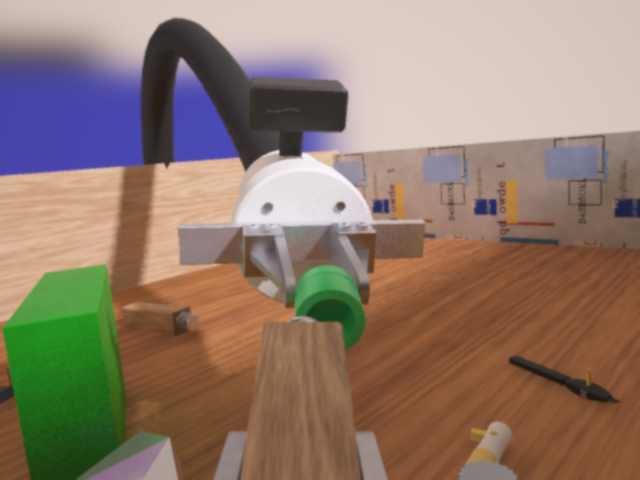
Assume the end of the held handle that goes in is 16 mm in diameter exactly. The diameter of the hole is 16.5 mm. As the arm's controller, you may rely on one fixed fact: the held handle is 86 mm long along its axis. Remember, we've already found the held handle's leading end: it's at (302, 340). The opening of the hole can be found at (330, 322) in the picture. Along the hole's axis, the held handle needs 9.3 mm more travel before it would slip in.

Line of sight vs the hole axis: 26 deg
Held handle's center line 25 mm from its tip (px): (302, 376)
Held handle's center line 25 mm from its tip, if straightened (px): (303, 385)
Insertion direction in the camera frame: [-0.04, -0.28, 0.96]
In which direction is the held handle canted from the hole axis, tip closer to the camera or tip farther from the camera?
Farther
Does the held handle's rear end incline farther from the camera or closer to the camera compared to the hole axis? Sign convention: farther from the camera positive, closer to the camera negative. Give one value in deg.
-6
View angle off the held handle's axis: 22 deg
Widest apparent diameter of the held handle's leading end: 48 px
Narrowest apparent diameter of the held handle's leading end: 45 px
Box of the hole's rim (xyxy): [304, 298, 355, 345]
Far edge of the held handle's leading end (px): (304, 362)
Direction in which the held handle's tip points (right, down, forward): [-0.03, -0.19, 0.98]
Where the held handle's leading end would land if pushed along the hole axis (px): (302, 326)
